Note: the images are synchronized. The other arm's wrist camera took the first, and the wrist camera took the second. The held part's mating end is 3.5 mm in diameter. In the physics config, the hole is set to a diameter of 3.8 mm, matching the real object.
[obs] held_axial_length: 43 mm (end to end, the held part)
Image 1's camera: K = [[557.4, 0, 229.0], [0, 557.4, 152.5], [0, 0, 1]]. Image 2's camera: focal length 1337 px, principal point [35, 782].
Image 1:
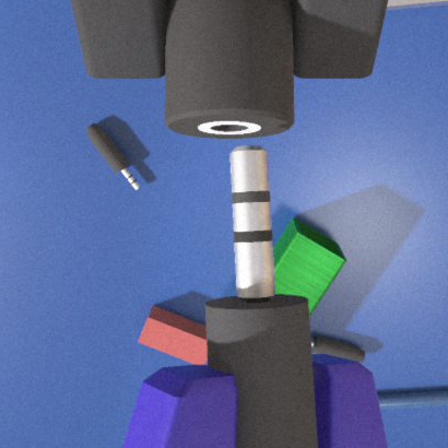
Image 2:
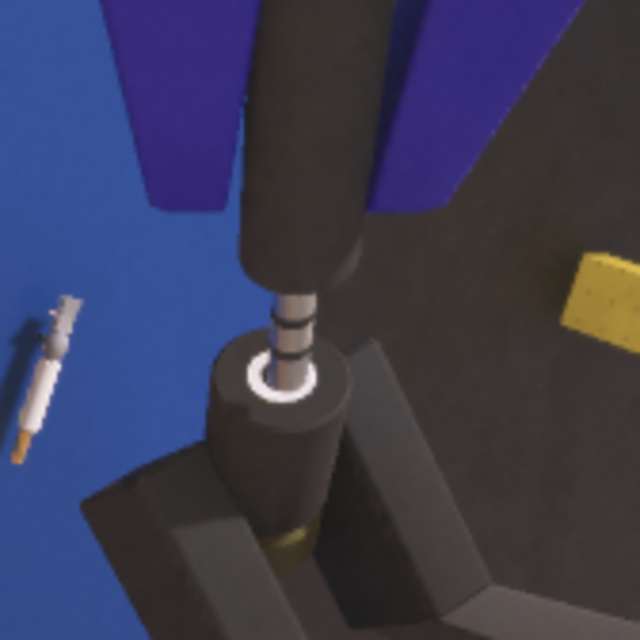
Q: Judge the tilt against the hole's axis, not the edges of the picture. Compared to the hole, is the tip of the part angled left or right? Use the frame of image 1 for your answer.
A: Left.

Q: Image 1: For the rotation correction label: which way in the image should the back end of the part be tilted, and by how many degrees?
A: Left, 3°

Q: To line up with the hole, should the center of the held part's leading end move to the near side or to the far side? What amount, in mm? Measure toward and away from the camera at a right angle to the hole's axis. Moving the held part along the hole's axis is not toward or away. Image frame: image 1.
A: 2.3 mm to the far side

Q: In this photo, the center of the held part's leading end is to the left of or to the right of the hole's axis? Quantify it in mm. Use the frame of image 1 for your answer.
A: 1.8 mm right

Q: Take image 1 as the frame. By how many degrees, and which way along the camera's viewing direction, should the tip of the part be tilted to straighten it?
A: 2° away from the camera

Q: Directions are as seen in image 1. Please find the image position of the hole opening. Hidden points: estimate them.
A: [229, 127]

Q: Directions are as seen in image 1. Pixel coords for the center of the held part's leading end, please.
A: [248, 147]

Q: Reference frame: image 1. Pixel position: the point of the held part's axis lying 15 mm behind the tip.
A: [257, 312]

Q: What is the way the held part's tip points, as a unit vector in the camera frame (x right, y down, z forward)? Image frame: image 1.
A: [-0.05, -0.99, 0.12]

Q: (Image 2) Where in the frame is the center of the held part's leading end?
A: [286, 381]

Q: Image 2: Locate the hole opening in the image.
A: [281, 375]

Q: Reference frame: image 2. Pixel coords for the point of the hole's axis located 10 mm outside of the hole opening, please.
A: [296, 287]

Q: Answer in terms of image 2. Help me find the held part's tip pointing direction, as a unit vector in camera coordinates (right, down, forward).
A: [0.10, 0.45, 0.89]

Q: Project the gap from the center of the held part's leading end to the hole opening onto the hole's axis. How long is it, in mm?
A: 2.3 mm

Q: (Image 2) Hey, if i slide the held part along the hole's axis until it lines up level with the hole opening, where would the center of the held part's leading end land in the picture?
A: [283, 400]

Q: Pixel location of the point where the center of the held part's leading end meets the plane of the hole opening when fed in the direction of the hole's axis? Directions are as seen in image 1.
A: [248, 122]

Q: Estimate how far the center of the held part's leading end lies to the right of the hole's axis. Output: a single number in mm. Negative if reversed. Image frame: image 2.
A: 0.5
